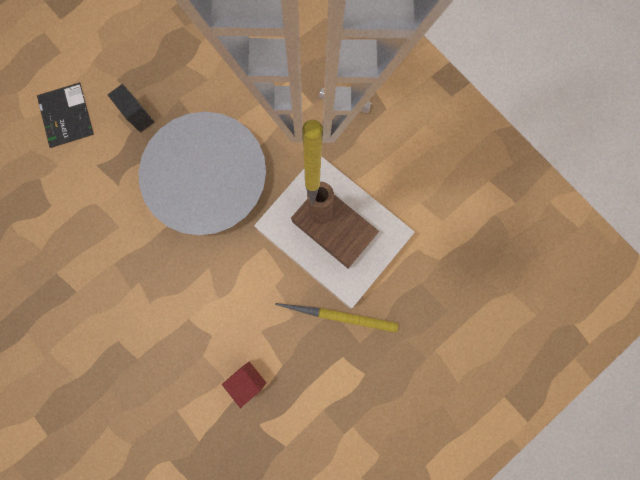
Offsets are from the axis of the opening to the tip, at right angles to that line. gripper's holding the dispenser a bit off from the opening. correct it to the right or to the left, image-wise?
to the right

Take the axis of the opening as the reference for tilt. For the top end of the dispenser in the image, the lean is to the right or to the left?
right

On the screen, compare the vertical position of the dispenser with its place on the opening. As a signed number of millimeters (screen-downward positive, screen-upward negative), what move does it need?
-6 mm

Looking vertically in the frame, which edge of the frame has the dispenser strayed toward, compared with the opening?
The bottom edge

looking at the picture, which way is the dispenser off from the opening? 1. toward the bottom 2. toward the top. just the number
1

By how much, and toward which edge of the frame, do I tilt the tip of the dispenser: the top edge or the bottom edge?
4° toward the top edge
